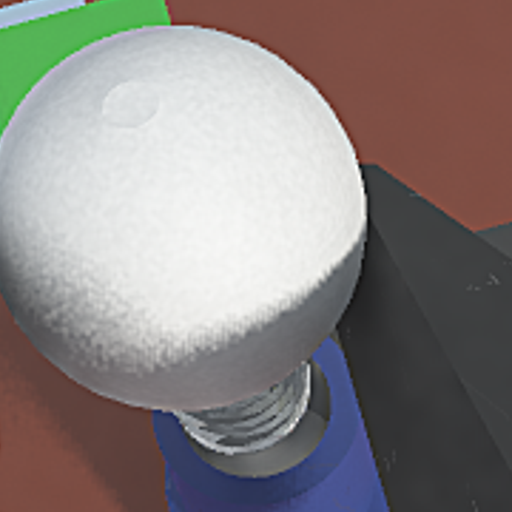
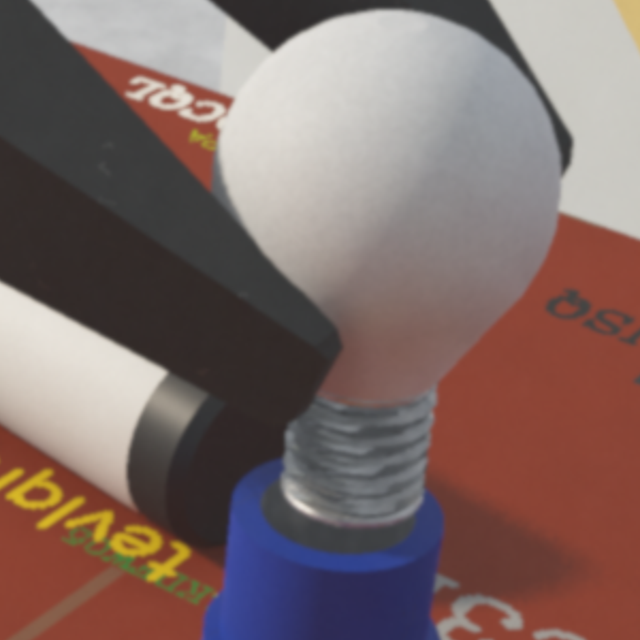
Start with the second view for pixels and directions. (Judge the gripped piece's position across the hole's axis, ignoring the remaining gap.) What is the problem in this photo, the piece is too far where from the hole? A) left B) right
B
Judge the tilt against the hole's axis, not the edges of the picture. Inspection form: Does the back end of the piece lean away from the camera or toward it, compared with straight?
The back end leans 2.1° away from the camera.
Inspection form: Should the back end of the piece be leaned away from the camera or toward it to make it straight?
The back end should be leaned 2.1° toward the camera.
